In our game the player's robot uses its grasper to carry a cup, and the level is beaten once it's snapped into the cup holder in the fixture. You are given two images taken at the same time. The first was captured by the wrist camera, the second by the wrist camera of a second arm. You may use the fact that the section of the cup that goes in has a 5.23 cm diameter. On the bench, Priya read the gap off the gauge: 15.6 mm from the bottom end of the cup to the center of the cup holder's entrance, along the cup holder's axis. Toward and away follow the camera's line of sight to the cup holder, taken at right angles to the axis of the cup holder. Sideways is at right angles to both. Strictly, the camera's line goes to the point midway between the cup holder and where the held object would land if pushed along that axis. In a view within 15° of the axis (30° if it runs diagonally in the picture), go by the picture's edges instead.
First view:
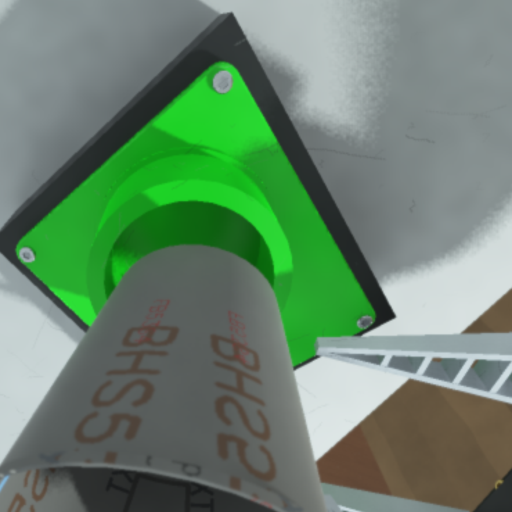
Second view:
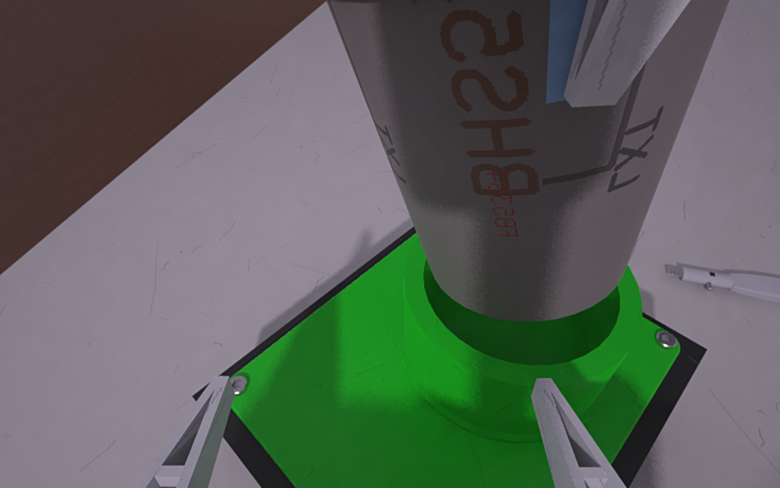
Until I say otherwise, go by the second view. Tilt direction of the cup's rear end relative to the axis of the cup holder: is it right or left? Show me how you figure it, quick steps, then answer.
Leading end at [522, 248]
50 mm back along its center line: [518, 71]
If it were straight, that would be at [568, 79]
The difference has a component of 52.0 px left
At about 5.0 px/mm, that's 52.0 / 5.0 = 10.4 mm
Its rear end leans asin(10.4 / 50) = 12° that way, so its leading end points right
Answer: left

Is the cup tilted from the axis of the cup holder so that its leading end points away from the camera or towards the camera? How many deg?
towards, 3°

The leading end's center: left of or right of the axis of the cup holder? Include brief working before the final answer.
Leading end at [522, 248], cup holder at [518, 278]
Gap along the axis ≈ 15.6 mm
Pushed straight in, it lands at [512, 283]
Its miss has a component of 4.4 px left
Scale that way ≈ 3.4 px/mm
Offset = 4.4 / 3.4 = 1.3 mm
Answer: left

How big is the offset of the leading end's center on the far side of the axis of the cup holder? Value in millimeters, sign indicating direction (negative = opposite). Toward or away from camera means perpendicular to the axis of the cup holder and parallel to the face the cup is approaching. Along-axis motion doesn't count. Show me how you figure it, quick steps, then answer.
The second view: leading end at [522, 248], cup holder at [518, 278]
The first view: leading end at [194, 316], cup holder at [188, 286]
Let g be the gap along the axis, d the offset away from the second view's camera, and s the offset to the right in the second view
s ≈ -1.3 mm
In the second view it looks 8.3 mm out along the axis: 0.65 g + 0.76 d + 0.01 s = 8.3
In the first view it looks 9.5 mm out along the axis: 0.47 g - 0.5 d - 0.73 s = 9.5
Solving: g = 15.6 mm, d = -2.4 mm
Answer: -2.4
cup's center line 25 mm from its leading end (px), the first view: [184, 374]
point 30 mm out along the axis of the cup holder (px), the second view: [539, 205]
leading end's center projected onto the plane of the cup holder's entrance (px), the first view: [192, 293]
